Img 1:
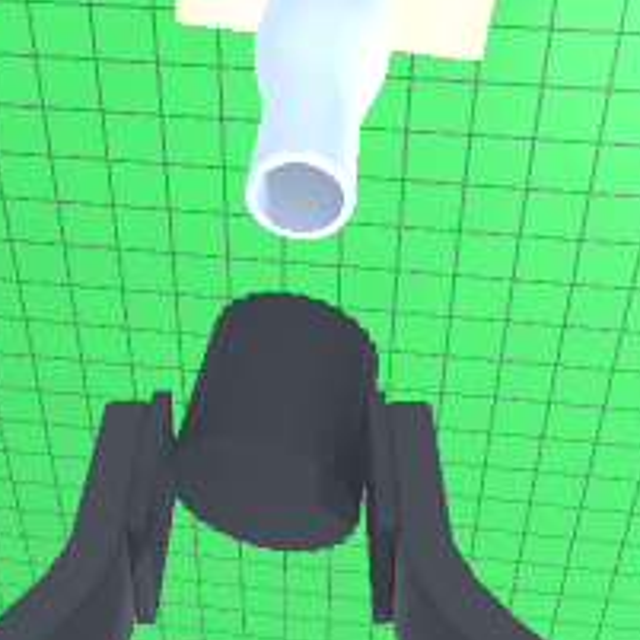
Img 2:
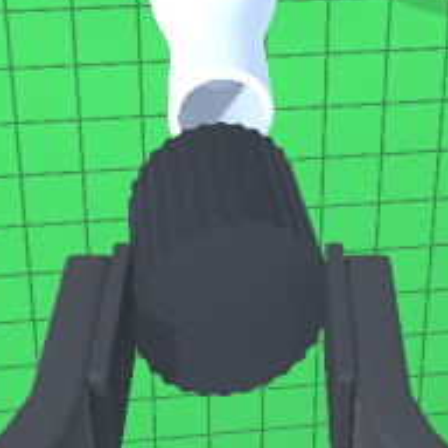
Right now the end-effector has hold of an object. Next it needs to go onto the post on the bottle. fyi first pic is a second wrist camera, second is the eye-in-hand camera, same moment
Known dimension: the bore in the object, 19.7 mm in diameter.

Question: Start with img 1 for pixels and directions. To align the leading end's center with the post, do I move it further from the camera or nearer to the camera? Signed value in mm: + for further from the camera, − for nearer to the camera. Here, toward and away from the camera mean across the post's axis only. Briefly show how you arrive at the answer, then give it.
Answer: Img 1: leading end at (295, 348), post at (299, 198)
Img 2: leading end at (213, 198), post at (221, 116)
Let g be the gap along the axis, d the offset away from img 1's camera, and s the offset to the right in img 1
s ≈ 2.6 mm
In img 1 it looks 20.5 mm out along the axis: 0.67 g + 0.74 d - 0.01 s = 20.5
In img 2 it looks 10.9 mm out along the axis: 0.6 g - 0.79 d - 0.11 s = 10.9
Solving: g = 25.2 mm, d = 5.0 mm
Final answer: -5.0
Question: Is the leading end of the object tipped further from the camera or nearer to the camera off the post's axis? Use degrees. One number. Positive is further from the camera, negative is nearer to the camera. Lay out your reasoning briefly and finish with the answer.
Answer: If it were straight, the object would be seen about 51° from end-on
It's seen about 56° from end-on
Its back end leans 56 - 51 = 5° further from the camera, so its leading end points nearer to the camera
Final answer: -5
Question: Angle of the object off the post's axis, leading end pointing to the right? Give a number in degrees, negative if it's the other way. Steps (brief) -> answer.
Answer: Leading end at (295, 348)
20 mm back along its center line: (261, 495)
If it were straight, that would be at (277, 490)
The difference has a component of 14.8 px to the left
At about 8.21 px/mm, that's 14.8 / 8.21 = 1.8 mm
Its back end leans asin(1.8 / 20) = 5° that way, so its leading end points to the right
Final answer: +5
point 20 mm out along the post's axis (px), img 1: (285, 292)
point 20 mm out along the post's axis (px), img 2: (226, 201)
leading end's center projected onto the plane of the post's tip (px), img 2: (209, 91)
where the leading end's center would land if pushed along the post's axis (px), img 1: (311, 223)
